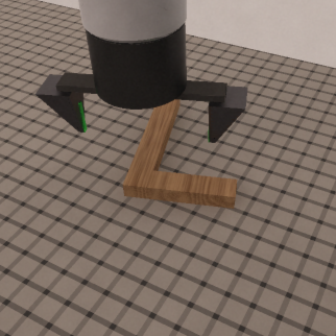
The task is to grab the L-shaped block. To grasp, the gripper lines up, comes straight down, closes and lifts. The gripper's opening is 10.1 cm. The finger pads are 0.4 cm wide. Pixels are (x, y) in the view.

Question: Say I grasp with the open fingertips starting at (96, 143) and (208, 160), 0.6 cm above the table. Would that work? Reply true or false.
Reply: true
